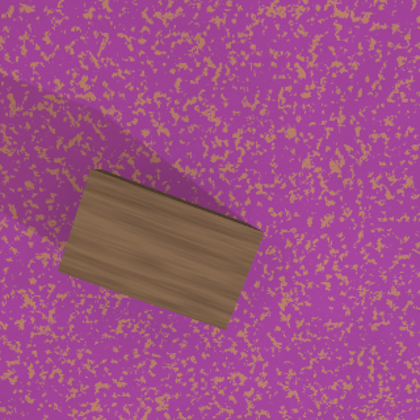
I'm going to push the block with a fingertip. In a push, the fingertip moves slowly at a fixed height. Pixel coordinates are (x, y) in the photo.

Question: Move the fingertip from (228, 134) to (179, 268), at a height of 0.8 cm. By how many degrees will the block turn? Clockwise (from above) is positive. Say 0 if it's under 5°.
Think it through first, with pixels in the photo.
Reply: In the photo, it goes mostly down.
The center of mass is at (161, 245).
The push's line passes right of the center of mass.
Pushing down, right of the center of mass, turns it clockwise.
Answer: 39
